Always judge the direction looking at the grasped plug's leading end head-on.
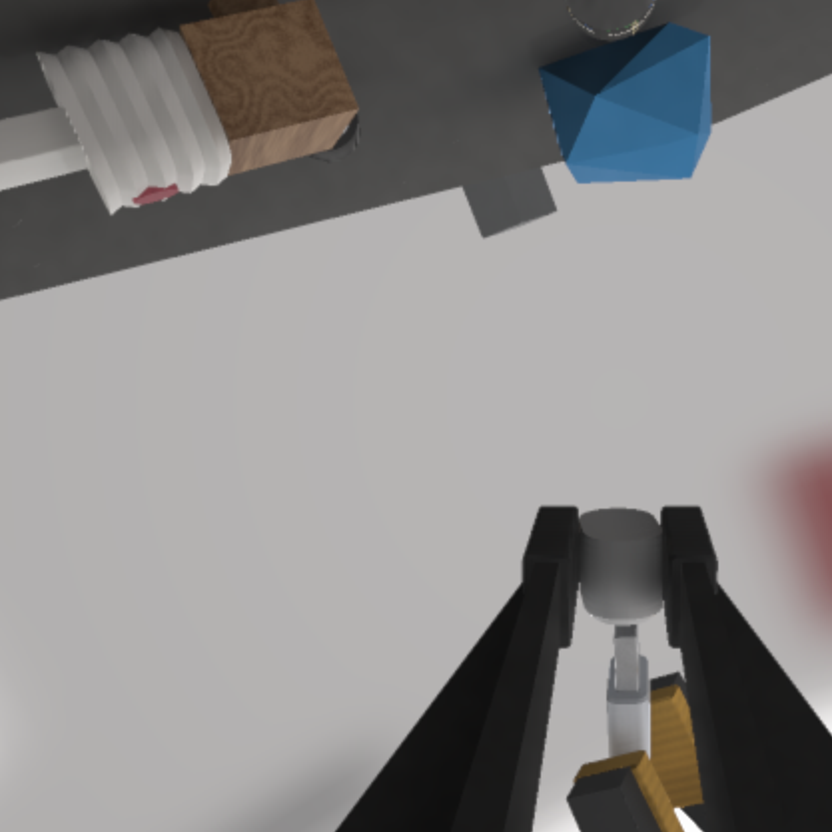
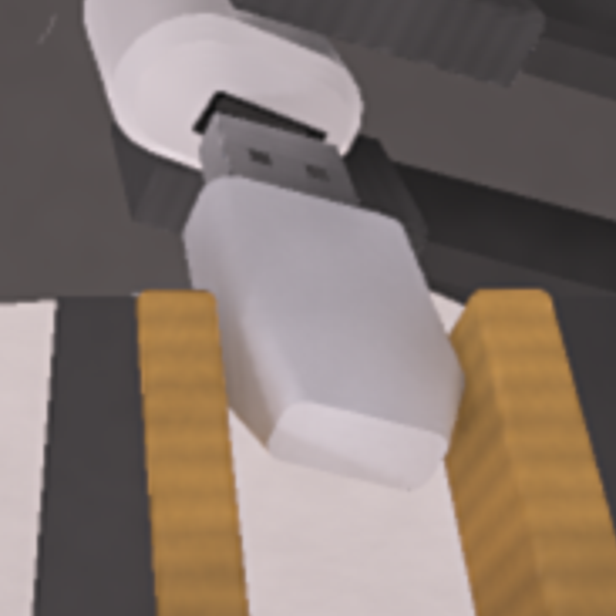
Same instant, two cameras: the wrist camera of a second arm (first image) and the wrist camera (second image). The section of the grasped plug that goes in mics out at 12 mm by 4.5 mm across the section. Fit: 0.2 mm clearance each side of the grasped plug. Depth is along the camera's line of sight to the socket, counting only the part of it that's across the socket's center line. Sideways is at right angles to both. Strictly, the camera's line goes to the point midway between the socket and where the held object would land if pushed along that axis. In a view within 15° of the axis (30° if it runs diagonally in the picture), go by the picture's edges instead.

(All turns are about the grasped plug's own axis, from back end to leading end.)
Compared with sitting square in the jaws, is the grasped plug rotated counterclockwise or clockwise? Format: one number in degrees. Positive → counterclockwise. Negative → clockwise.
17.5
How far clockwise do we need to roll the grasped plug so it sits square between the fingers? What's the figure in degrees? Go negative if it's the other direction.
17.5
